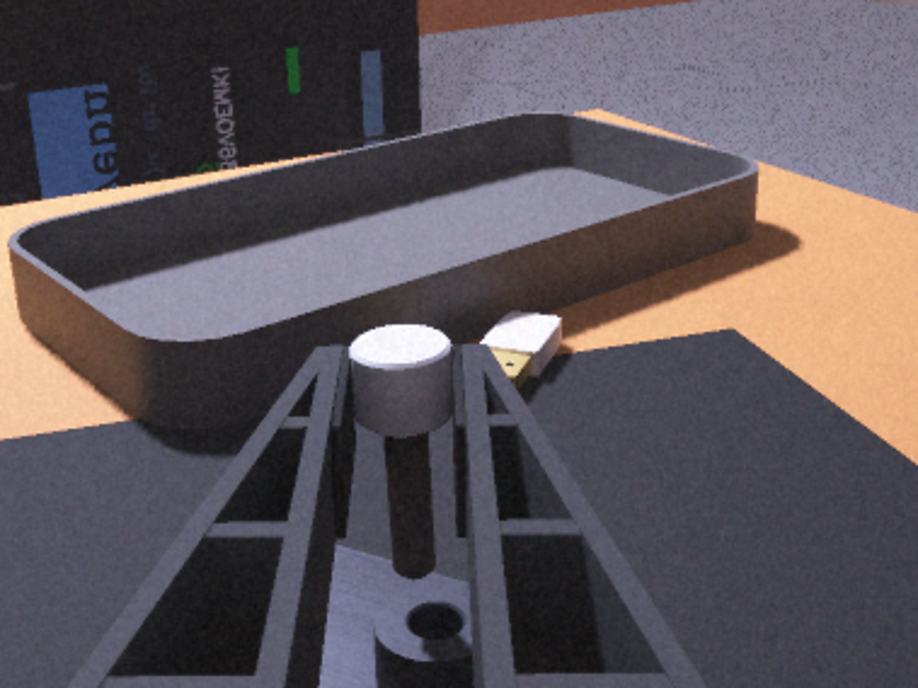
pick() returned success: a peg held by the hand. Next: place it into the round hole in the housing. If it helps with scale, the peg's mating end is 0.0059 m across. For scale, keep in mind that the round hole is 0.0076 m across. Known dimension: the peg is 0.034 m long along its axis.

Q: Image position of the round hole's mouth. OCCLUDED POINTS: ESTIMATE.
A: (435, 620)
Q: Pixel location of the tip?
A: (414, 571)
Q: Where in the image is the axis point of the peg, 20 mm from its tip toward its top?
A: (406, 442)
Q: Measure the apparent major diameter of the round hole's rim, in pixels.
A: 55
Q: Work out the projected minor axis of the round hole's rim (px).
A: 34
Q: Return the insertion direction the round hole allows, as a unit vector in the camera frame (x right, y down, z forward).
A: [0.03, 0.94, 0.35]
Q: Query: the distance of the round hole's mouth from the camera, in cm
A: 17.4 cm
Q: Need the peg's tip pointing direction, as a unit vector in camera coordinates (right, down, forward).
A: [0.06, 0.94, 0.35]
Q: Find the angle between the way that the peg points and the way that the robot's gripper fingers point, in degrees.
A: 90
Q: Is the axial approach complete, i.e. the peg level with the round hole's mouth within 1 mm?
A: No
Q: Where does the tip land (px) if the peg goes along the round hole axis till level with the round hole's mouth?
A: (416, 616)
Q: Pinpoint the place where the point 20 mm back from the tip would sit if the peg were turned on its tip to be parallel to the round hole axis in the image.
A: (410, 442)
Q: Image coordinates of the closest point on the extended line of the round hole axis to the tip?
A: (434, 574)
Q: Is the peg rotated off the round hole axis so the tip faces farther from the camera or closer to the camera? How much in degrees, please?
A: 0°
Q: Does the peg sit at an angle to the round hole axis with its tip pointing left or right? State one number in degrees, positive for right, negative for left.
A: +1
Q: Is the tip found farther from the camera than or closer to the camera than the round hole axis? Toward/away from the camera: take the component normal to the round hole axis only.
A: Farther
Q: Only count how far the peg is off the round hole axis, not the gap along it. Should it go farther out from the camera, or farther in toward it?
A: Farther in toward the camera, 0.9 mm.
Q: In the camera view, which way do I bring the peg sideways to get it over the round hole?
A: To the right
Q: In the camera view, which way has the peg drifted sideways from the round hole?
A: To the left
